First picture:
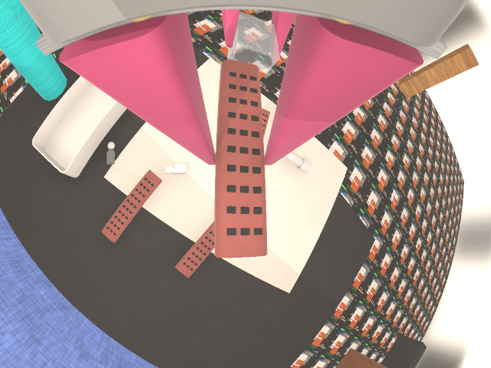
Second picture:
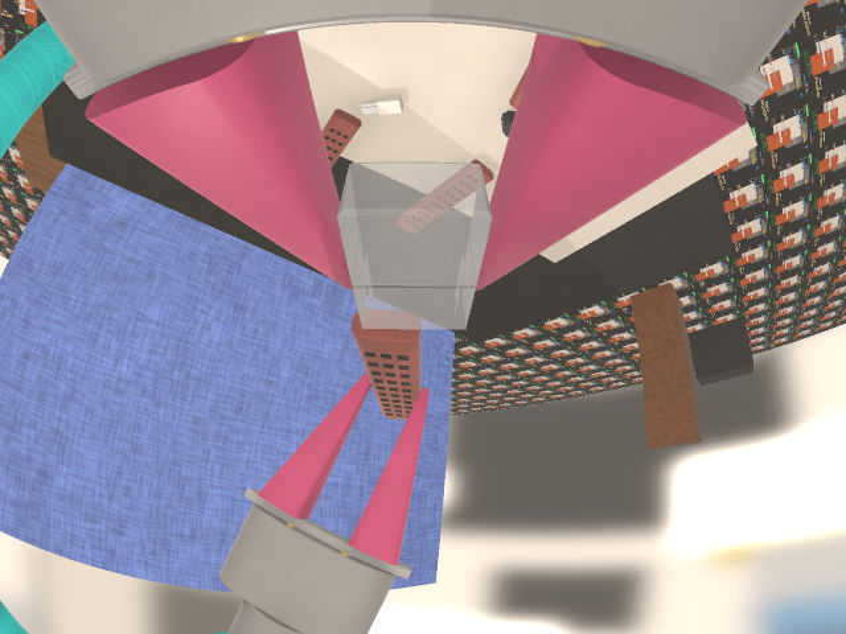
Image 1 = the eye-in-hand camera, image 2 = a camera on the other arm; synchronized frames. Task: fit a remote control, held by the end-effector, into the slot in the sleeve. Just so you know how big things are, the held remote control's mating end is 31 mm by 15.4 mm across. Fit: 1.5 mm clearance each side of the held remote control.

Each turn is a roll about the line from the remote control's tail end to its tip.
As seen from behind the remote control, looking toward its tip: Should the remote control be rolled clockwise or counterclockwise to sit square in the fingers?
Counterclockwise

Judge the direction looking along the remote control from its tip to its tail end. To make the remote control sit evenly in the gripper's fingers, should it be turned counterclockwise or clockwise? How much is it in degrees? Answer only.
17° clockwise

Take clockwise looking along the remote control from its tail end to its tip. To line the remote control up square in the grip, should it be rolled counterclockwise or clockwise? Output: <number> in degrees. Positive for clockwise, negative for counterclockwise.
-17
